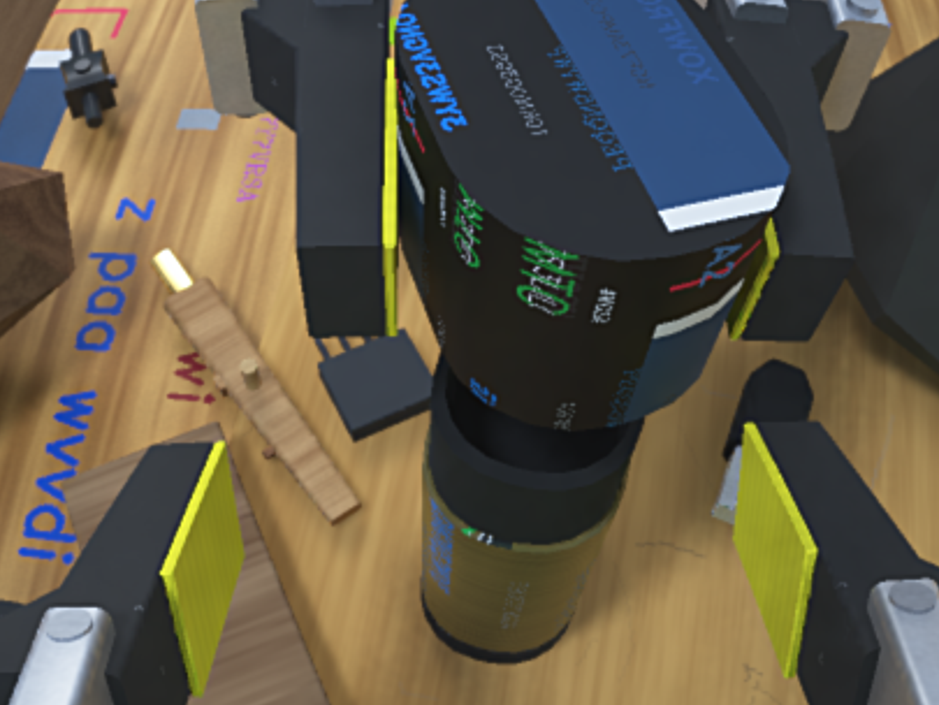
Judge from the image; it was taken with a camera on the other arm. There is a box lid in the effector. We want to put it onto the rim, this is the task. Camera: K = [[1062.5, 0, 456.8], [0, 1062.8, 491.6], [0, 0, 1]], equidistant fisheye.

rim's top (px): (548, 354)
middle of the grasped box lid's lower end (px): (553, 266)
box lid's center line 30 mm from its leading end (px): (586, 94)
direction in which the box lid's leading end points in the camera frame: [-0.04, 0.42, 0.91]
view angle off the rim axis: 32 deg
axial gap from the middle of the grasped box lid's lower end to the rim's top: 17 mm
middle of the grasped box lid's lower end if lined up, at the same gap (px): (563, 281)
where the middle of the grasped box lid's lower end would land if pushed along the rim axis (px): (540, 339)
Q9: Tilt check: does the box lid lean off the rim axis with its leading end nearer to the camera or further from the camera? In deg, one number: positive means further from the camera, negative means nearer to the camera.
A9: -1
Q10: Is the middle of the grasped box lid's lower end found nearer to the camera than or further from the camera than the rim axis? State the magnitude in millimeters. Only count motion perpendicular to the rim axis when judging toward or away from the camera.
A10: further, 2 mm
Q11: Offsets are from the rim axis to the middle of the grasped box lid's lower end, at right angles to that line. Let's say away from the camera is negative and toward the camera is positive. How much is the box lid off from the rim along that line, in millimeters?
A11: -2 mm
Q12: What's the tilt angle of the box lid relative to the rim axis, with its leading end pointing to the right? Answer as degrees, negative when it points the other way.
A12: 0
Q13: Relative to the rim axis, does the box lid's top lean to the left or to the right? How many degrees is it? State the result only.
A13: 0 deg
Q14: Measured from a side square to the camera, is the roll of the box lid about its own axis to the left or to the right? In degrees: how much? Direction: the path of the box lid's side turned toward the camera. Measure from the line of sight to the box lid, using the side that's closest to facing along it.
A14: right, 30 deg
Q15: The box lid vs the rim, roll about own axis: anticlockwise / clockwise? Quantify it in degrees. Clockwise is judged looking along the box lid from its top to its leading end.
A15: anticlockwise, 32 deg
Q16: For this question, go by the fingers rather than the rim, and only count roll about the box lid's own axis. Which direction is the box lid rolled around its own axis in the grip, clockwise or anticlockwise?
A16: anticlockwise
